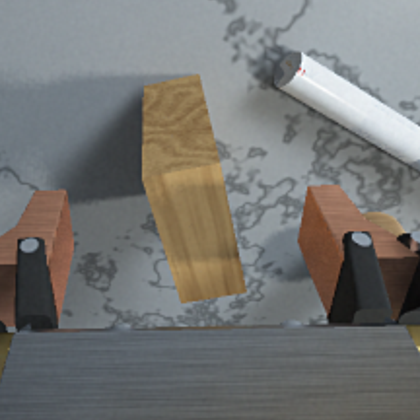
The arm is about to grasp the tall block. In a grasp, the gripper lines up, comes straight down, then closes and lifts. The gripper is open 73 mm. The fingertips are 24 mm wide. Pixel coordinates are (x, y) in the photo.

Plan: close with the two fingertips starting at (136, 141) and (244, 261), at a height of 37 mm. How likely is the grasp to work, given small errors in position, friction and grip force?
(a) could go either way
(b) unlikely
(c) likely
a
